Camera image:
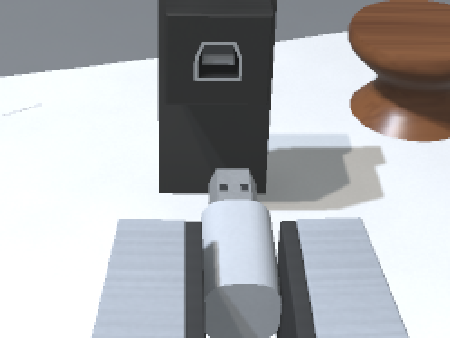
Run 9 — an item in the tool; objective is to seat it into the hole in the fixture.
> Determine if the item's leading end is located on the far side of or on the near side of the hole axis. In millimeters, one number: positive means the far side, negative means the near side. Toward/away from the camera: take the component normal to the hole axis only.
5.6
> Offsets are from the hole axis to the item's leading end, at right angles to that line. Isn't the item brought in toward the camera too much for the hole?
No
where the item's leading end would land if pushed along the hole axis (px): (224, 85)
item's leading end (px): (231, 185)
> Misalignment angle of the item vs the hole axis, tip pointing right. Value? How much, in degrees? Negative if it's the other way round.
0
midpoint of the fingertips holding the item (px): (238, 267)
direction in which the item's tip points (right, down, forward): [-0.01, -0.33, 0.95]
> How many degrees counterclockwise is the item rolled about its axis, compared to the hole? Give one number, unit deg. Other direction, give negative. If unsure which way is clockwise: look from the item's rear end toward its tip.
0
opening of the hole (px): (218, 61)
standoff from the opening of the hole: 36.8 mm
